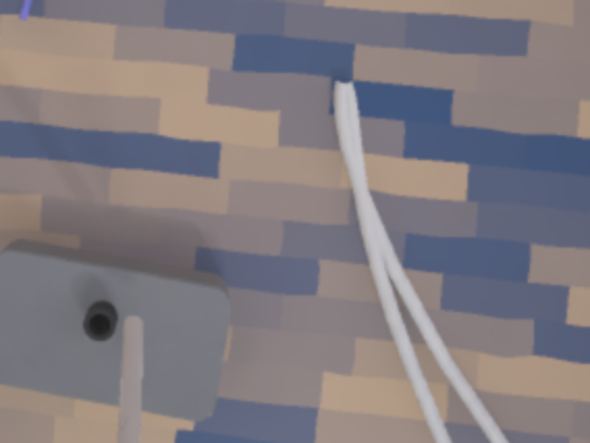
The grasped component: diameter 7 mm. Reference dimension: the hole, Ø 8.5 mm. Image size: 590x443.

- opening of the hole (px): (99, 324)
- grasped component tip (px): (133, 323)
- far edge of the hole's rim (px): (96, 335)
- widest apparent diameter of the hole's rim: 22 px
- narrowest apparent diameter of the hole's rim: 22 px
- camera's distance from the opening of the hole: 28.4 cm
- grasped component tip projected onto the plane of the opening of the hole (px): (134, 318)

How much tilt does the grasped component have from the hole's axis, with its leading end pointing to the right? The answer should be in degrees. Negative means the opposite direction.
-6

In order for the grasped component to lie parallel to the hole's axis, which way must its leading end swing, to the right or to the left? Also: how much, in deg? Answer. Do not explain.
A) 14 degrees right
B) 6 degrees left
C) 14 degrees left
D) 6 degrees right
D

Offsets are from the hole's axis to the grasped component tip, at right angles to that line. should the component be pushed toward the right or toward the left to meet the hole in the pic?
toward the left

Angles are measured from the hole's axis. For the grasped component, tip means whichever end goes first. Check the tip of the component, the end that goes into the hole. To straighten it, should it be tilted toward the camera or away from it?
Away from it

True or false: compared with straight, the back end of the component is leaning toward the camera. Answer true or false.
false

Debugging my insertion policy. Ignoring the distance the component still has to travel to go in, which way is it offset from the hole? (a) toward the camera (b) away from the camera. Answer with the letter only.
a

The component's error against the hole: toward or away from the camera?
Toward
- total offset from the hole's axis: 13.6 mm
